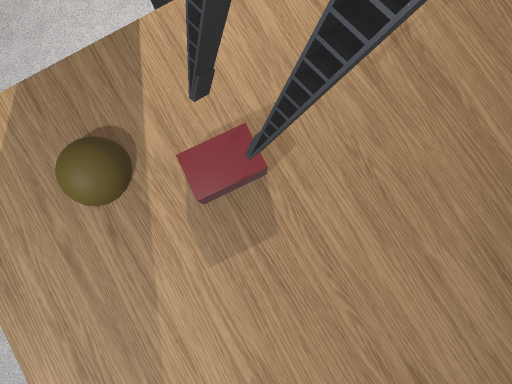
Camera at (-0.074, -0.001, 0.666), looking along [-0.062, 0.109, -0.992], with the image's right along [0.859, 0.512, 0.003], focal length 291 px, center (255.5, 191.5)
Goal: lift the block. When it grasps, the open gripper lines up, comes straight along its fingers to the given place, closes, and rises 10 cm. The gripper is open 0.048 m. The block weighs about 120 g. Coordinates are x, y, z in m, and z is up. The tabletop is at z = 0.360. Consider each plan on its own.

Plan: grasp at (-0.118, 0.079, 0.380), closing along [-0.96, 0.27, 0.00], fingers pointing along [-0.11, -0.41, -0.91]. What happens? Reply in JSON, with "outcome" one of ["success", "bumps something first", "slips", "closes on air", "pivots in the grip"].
{"outcome": "slips"}

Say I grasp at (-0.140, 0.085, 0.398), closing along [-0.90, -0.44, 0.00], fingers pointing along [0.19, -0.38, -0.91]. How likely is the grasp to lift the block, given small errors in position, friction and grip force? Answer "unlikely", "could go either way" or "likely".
unlikely
